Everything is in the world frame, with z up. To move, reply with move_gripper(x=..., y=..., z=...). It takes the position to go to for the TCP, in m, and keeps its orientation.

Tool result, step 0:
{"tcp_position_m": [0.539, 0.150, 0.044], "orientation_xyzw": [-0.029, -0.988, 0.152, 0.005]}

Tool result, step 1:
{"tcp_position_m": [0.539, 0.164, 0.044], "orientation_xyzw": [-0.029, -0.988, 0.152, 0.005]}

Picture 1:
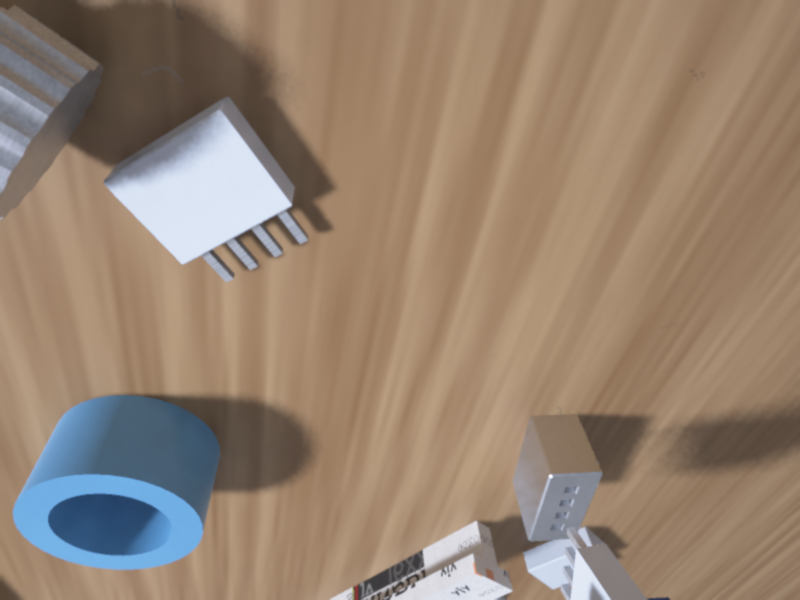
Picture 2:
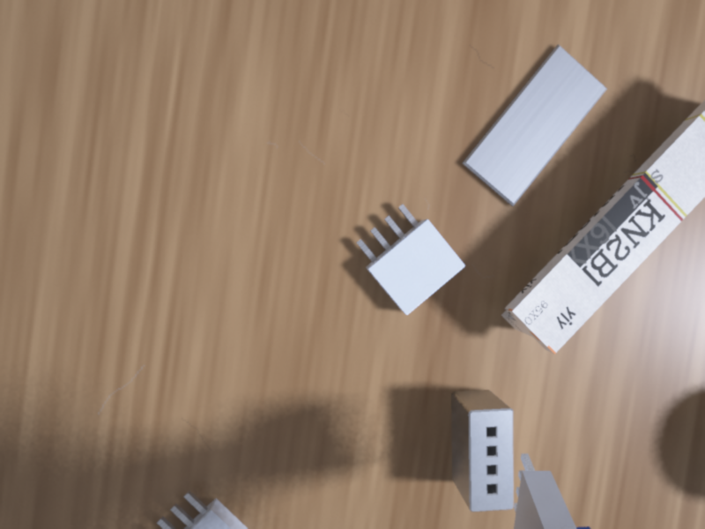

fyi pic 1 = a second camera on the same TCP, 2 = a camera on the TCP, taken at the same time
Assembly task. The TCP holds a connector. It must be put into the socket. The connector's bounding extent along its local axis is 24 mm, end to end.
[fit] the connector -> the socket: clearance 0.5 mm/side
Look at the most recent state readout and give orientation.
[-0.029, -0.988, 0.152, 0.005]
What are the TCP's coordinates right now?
[0.539, 0.164, 0.044]
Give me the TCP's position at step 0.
[0.539, 0.150, 0.044]
